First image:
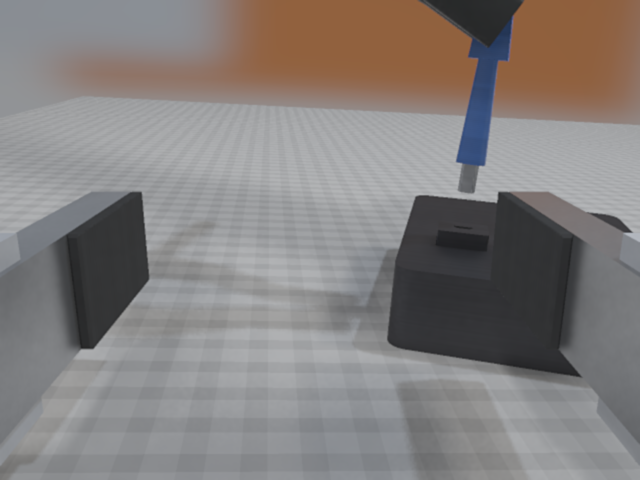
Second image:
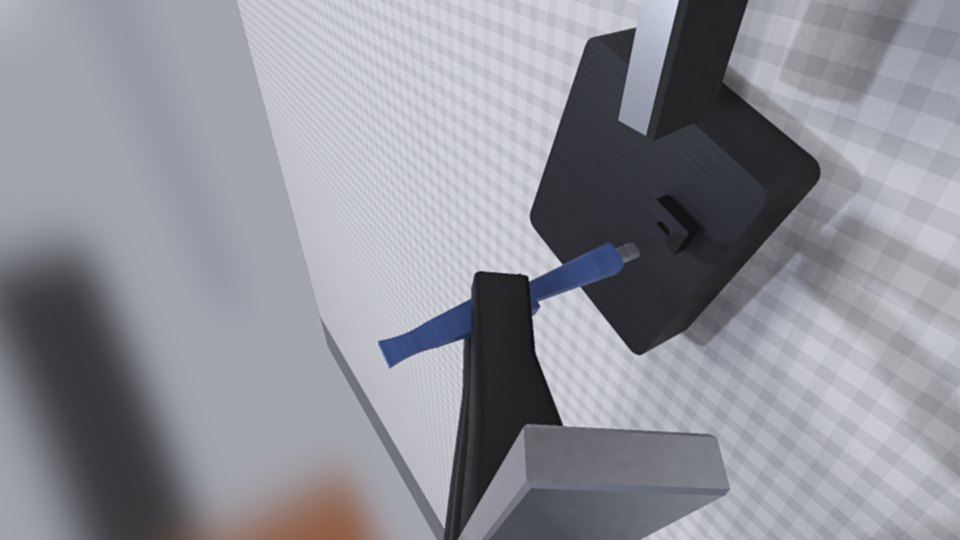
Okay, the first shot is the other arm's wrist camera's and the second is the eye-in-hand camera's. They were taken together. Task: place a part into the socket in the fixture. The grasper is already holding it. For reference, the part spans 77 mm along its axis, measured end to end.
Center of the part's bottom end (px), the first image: x=465, y=192
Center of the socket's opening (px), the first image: x=463, y=227
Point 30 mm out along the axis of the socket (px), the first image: x=478, y=122
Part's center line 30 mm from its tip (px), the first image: x=483, y=85
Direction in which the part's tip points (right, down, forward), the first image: [-0.10, 0.95, 0.29]
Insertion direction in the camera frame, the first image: [-0.06, 0.95, 0.31]
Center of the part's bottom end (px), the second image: x=635, y=248
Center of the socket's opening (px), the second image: x=663, y=227
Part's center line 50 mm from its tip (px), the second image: x=484, y=312
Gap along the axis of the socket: 9 mm
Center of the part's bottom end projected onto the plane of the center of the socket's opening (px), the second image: x=659, y=237
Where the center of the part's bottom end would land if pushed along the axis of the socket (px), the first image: x=461, y=223

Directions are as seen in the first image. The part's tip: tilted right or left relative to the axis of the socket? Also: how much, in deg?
Left, 2 degrees

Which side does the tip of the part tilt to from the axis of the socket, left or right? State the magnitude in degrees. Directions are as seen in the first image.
Left, 2 degrees

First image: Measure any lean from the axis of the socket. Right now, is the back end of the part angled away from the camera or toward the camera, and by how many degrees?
Away from the camera, 2 degrees

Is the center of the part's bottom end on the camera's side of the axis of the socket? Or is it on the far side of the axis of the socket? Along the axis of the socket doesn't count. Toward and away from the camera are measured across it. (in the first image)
Far side

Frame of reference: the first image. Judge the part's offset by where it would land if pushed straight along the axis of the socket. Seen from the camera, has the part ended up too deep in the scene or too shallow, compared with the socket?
Too deep

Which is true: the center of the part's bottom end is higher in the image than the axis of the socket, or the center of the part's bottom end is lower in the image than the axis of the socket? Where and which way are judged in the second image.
Lower

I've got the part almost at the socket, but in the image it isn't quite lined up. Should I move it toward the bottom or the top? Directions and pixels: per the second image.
top

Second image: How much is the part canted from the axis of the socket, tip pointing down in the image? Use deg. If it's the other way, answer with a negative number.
+1
